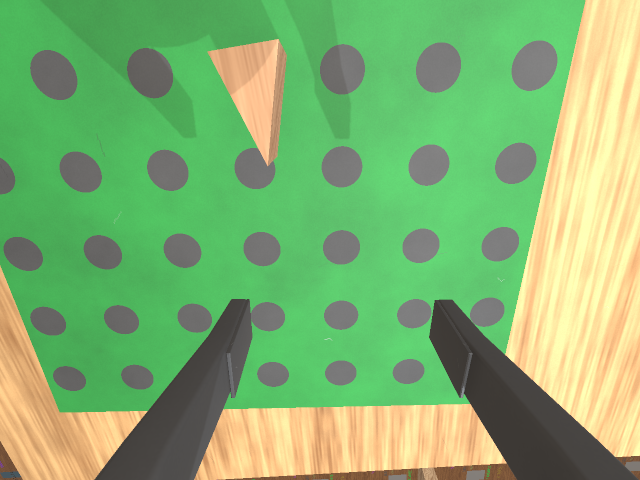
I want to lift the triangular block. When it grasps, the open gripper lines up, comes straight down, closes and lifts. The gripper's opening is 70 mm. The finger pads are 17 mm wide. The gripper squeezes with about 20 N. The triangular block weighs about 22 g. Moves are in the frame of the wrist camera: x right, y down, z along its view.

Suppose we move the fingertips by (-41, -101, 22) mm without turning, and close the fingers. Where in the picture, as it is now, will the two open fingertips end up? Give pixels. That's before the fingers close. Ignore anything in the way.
(171, 85) and (325, 86)

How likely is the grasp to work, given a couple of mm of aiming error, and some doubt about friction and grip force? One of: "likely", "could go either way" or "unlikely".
unlikely

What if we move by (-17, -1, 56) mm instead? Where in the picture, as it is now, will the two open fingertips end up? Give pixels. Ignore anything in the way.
(241, 292) and (366, 292)

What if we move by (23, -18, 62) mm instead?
(313, 261) and (434, 262)
